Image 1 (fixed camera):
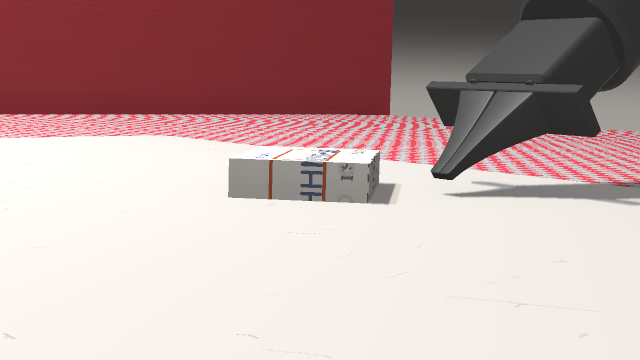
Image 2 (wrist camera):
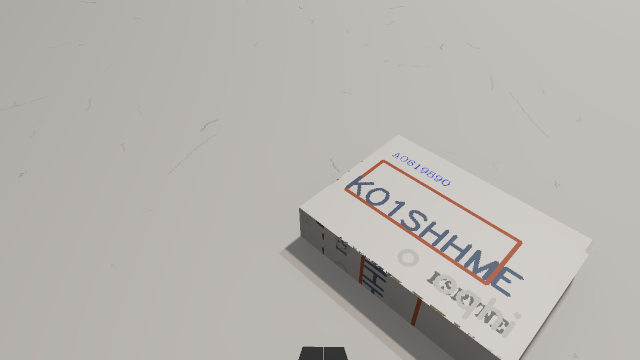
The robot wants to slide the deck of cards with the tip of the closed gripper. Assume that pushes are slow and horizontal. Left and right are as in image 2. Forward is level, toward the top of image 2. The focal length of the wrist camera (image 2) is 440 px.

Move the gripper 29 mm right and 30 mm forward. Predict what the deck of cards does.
It slides along with almost no turn.
